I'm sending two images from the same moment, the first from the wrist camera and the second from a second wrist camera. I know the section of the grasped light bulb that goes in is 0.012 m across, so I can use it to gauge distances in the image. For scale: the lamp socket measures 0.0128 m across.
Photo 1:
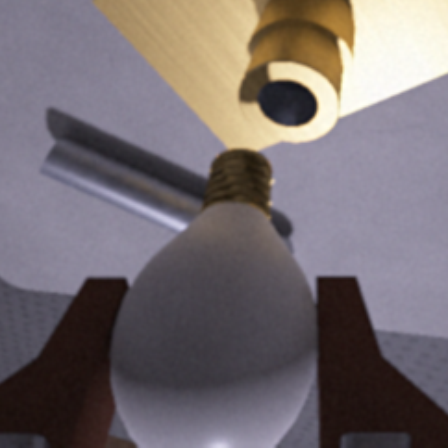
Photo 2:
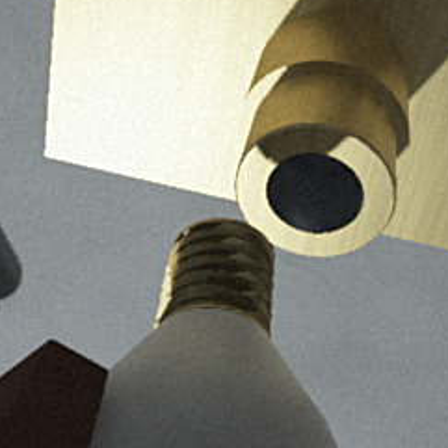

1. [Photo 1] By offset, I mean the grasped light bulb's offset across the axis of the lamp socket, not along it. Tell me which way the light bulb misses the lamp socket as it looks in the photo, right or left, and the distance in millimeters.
Left, 4.9 millimeters
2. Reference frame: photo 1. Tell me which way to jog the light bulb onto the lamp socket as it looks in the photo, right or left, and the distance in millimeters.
Right, 4.9 millimeters
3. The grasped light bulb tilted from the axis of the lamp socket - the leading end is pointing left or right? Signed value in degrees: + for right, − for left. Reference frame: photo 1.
-9
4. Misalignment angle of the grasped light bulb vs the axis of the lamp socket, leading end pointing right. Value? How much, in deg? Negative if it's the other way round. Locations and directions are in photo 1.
-9
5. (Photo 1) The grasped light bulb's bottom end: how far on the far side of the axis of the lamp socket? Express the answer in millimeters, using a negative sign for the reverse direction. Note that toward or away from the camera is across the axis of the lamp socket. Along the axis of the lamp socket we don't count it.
7.9
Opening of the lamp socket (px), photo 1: (288, 104)
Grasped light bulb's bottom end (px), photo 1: (242, 168)
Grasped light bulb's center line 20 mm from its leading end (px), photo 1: (226, 276)
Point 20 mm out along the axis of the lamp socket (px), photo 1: (266, 184)
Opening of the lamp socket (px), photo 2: (314, 194)
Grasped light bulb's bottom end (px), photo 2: (223, 251)
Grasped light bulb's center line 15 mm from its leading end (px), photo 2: (207, 376)
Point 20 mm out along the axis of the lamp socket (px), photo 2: (296, 317)
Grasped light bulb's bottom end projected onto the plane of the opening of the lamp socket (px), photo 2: (242, 186)
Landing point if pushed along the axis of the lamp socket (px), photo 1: (256, 124)
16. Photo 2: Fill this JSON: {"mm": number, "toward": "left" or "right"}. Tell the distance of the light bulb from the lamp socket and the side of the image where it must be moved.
{"mm": 9.2, "toward": "right"}
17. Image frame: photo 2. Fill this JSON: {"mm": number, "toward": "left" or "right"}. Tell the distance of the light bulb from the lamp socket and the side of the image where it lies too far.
{"mm": 9.2, "toward": "left"}
